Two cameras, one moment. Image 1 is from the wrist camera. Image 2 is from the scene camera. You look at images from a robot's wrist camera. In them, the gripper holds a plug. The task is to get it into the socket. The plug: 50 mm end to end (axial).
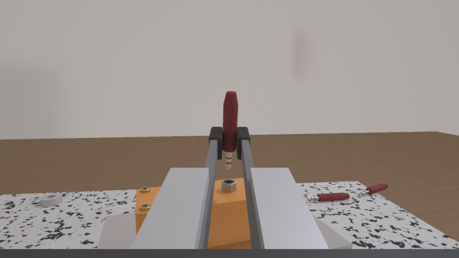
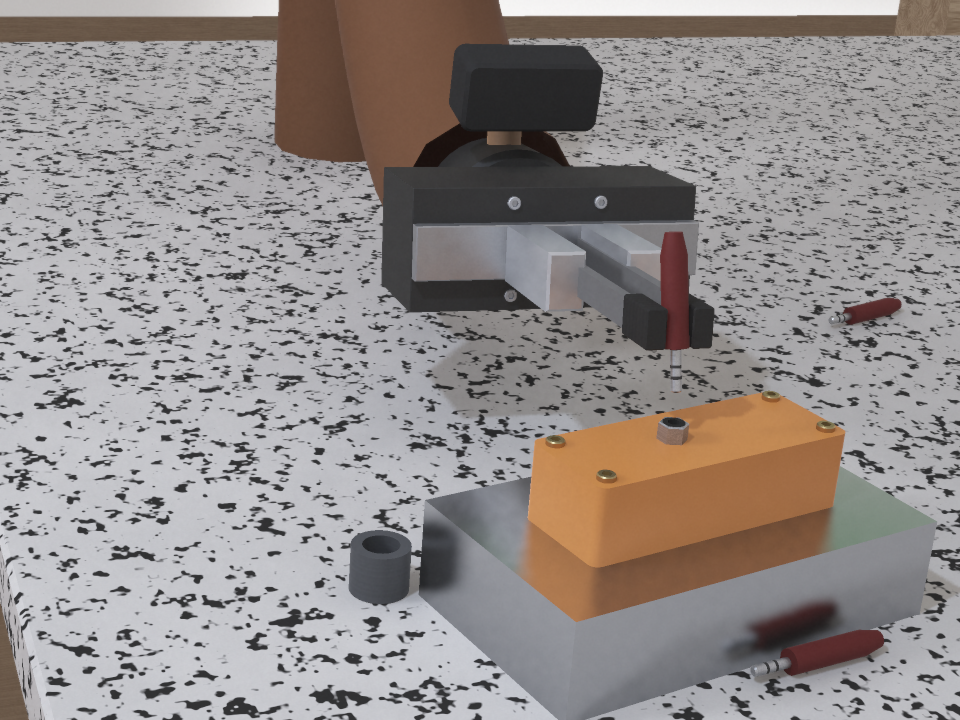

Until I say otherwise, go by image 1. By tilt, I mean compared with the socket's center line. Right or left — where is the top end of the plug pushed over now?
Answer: It is pushed over to the right.
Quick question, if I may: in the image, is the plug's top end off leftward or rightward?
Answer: It is off 2° rightward.
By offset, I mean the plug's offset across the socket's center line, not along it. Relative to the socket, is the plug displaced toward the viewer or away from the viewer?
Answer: Toward the viewer
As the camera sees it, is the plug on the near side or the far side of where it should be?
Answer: the near side
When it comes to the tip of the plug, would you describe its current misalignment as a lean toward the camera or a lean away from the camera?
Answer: Away
